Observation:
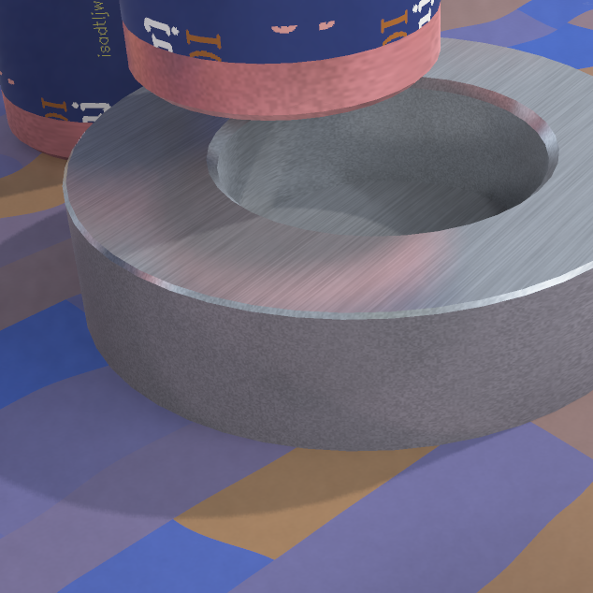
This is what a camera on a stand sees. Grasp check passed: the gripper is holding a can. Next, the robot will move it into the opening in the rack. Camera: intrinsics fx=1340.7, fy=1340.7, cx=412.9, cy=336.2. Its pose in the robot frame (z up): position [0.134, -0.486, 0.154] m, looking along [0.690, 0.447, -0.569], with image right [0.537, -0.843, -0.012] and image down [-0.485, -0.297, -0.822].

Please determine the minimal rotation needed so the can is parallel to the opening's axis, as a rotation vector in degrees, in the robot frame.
[0, 0, 0]
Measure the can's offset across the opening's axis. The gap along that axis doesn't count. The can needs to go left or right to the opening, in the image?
Right
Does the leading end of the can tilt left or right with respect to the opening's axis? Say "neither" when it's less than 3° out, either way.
neither
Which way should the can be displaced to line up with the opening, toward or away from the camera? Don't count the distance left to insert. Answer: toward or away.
toward
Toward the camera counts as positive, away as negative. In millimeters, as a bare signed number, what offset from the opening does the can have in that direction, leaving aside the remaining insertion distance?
-11.1
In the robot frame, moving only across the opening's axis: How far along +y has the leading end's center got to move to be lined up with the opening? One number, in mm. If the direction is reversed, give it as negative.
-21.9
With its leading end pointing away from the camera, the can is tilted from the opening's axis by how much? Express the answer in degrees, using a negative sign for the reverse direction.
0.0
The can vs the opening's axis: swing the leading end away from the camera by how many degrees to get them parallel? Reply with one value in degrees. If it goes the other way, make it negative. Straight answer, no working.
0.0
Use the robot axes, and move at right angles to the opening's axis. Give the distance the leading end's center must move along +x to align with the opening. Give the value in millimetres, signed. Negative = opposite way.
+2.3
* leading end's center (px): (285, 57)
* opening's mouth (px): (383, 147)
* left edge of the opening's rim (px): (216, 154)
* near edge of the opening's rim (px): (392, 230)
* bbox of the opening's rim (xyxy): [216, 79, 548, 230]
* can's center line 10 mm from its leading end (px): (282, 10)
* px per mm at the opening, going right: 4.9
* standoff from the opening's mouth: 15.7 mm
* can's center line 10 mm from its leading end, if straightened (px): (282, 10)
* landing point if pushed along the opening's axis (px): (290, 127)
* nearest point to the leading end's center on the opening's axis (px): (381, 75)
